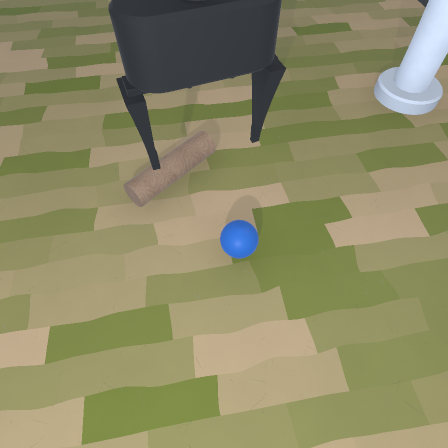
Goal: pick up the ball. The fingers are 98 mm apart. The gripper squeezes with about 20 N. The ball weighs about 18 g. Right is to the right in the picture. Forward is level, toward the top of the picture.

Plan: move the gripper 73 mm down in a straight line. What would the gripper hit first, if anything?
The table
